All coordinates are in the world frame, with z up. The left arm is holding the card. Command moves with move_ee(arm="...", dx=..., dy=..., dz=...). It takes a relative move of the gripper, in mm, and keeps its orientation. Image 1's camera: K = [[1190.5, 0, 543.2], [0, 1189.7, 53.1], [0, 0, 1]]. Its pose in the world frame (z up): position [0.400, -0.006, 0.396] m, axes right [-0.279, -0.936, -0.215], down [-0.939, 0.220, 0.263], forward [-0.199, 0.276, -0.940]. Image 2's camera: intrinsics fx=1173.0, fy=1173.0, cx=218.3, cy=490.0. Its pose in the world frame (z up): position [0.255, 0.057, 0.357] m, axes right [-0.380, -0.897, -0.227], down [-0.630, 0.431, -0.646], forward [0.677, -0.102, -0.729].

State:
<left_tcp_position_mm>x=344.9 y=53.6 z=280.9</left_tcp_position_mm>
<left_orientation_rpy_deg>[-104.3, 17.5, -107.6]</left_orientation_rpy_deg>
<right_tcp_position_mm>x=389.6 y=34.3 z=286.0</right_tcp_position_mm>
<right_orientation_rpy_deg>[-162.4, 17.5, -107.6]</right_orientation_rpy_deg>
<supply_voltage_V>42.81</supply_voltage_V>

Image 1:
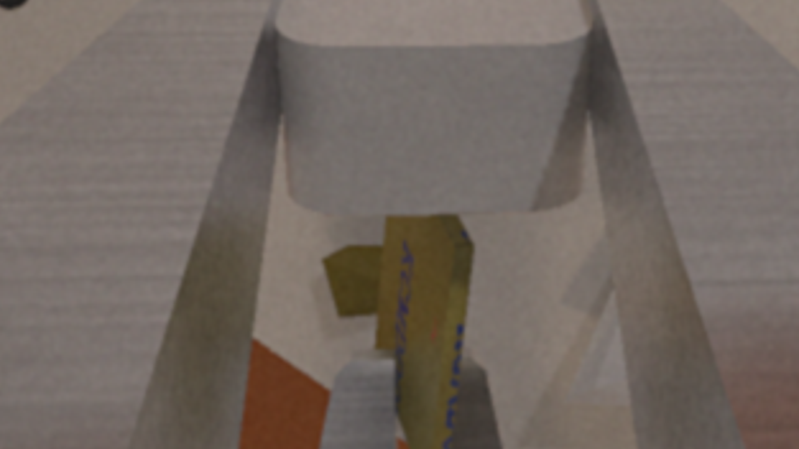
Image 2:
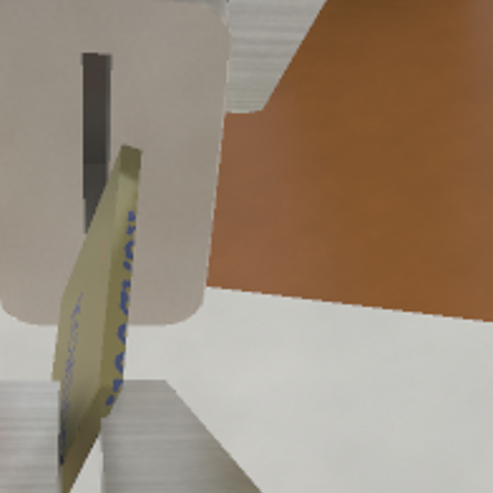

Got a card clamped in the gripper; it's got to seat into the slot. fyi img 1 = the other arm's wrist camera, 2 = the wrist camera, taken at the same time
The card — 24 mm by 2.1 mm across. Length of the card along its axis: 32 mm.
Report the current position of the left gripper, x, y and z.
x=344.9 y=53.6 z=280.9

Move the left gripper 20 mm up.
move_ee(arm="left", dx=0.0, dy=0.0, dz=20.0)

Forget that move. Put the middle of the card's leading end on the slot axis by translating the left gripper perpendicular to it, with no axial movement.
move_ee(arm="left", dx=-0.7, dy=-0.7, dz=2.9)
